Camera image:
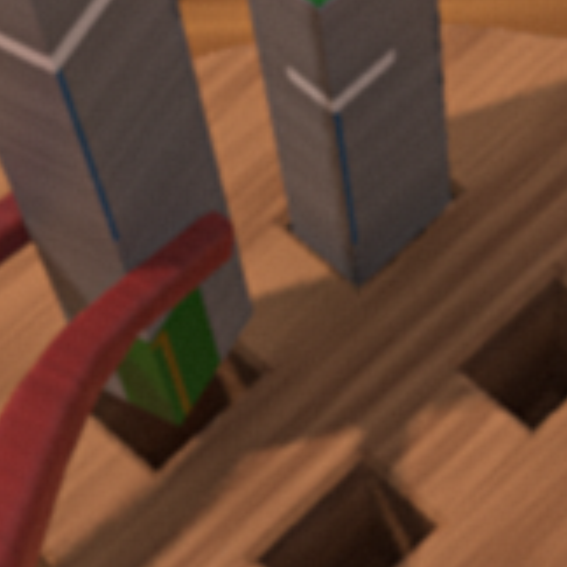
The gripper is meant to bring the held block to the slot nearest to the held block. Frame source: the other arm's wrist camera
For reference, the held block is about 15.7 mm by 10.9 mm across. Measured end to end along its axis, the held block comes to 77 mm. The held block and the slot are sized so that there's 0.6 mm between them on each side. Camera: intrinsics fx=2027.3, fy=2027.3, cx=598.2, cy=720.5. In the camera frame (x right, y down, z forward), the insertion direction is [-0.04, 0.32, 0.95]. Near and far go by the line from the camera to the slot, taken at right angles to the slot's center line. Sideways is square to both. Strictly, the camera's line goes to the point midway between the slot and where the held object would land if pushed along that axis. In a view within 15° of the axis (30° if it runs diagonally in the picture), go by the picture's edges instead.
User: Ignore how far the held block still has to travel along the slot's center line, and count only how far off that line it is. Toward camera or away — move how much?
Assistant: 1.1 mm away from the camera.
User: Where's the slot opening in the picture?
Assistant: (171, 387)
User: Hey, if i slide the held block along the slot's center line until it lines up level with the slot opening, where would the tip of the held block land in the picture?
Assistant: (188, 390)
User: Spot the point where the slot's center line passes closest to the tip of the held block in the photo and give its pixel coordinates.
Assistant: (156, 344)
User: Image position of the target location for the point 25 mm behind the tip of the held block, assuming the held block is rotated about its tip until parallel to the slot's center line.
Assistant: (132, 220)
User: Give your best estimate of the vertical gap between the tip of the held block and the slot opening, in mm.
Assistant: 9.7
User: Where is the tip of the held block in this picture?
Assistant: (174, 348)
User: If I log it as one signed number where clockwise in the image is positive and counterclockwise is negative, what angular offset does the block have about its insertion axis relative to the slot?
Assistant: -14.2°
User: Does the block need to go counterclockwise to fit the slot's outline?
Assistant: No
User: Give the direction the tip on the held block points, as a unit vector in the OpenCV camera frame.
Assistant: [-0.04, 0.32, 0.95]
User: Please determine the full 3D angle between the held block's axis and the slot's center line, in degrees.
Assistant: 0.0
